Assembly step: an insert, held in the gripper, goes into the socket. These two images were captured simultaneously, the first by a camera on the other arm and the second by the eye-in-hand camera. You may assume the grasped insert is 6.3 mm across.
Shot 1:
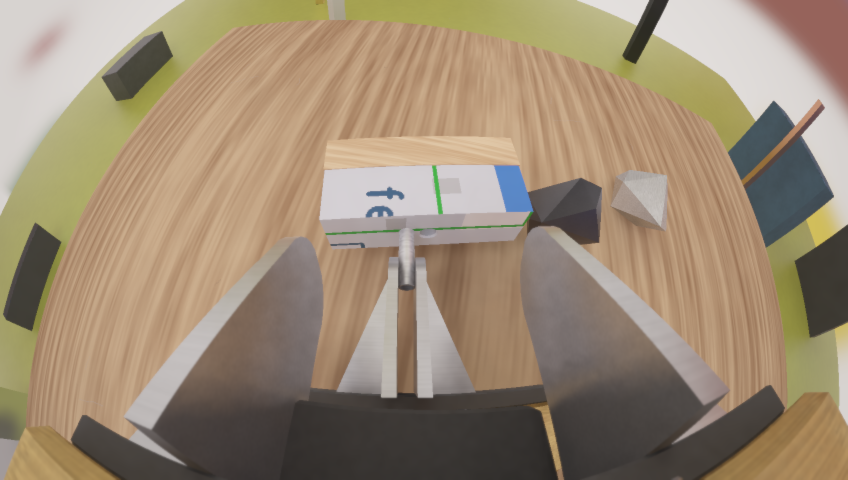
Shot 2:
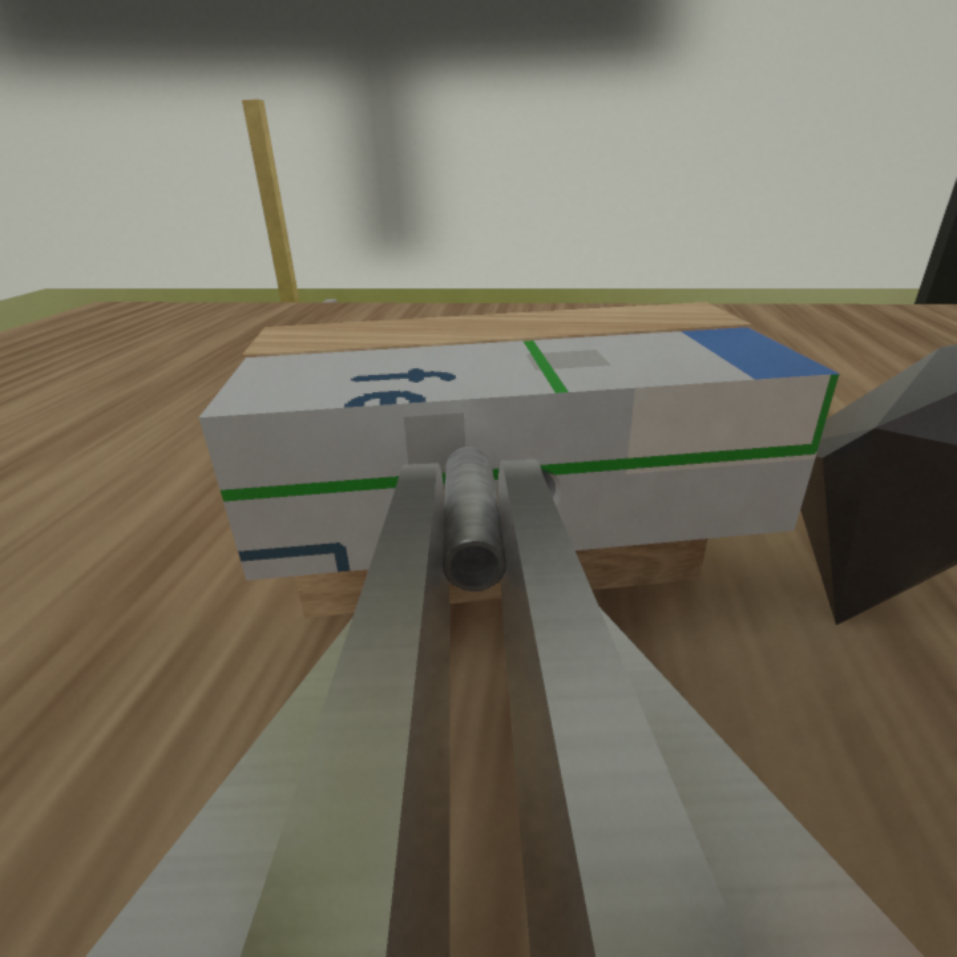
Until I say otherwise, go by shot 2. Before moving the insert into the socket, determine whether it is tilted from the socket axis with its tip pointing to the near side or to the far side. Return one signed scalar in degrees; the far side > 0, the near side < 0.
5.5

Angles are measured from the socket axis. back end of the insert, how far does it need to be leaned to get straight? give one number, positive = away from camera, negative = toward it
+5.5°

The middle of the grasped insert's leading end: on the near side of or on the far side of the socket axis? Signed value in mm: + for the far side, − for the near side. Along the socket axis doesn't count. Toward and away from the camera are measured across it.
-8.5

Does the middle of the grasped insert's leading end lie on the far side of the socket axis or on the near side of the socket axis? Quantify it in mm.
near side, 8.5 mm

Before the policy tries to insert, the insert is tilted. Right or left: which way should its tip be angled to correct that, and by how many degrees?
Left, 2.6 degrees

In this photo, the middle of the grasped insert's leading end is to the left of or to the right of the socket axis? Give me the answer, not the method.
left

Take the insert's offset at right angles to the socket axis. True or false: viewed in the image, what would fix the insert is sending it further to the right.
True

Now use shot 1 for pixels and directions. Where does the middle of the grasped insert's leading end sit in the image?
(406,232)

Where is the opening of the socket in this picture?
(428,233)

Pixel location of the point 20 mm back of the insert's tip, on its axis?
(406,277)

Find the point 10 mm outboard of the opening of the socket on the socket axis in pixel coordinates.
(430,254)

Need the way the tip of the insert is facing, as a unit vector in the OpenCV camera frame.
[-0.03, -0.85, 0.53]

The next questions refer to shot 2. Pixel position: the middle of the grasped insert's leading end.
(468,467)

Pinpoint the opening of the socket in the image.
(533,493)

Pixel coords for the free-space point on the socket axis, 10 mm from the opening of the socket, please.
(547,531)

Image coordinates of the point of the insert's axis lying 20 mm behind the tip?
(473,543)

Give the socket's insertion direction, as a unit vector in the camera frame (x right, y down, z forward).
[-0.11, -0.49, 0.87]

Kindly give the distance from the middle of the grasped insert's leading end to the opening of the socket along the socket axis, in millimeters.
2.5 mm

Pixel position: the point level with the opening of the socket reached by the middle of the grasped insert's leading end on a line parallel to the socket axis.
(467,459)

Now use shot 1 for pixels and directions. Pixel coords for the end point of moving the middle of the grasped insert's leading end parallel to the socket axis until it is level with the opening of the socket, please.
(406,227)

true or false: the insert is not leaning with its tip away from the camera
false

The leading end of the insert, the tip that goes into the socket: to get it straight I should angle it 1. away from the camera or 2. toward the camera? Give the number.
2
